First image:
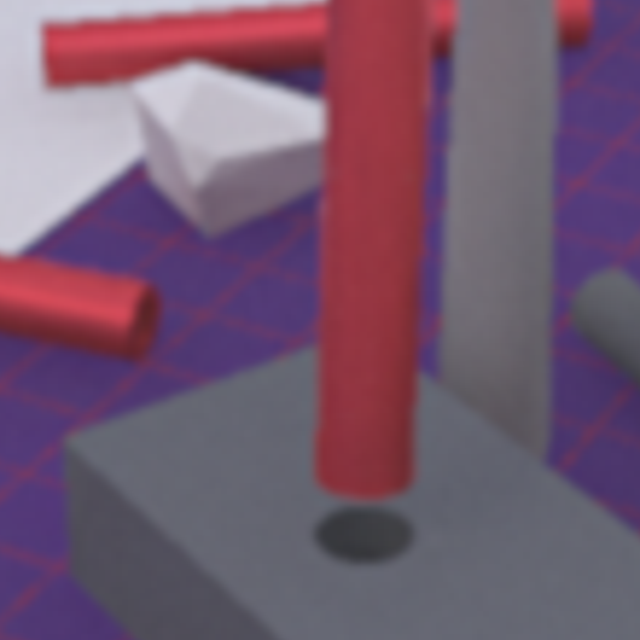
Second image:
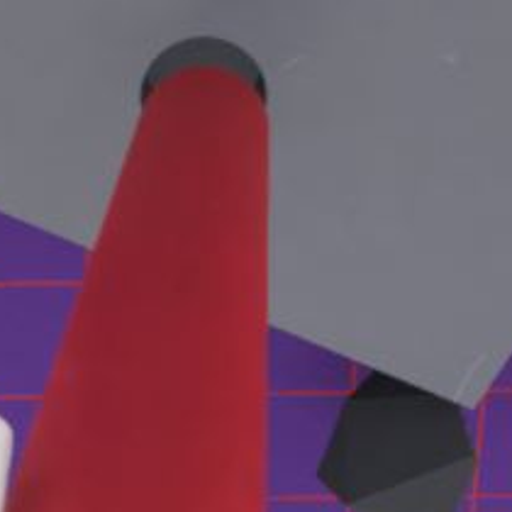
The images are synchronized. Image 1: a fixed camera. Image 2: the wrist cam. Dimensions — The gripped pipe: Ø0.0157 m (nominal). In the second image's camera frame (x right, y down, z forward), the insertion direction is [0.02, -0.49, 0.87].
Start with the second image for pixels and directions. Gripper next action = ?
Swing the gripped pipe's back end 3 degrees right and 8 degrees away from the camera, pivoting on its leading end. Then push it straight in.
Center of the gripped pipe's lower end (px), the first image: (364, 477)
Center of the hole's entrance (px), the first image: (364, 534)
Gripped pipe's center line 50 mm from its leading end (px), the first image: (374, 177)
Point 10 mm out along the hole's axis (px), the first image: (364, 482)
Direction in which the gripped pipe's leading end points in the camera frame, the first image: [-0.02, 0.93, 0.36]
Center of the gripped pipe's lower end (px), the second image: (203, 130)
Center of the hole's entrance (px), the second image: (203, 97)
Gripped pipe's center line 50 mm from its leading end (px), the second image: (179, 271)
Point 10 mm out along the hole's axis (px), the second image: (204, 128)
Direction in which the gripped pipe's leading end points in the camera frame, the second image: [0.08, -0.35, 0.93]
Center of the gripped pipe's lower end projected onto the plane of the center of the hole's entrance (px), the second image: (203, 97)
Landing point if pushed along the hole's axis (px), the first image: (364, 534)
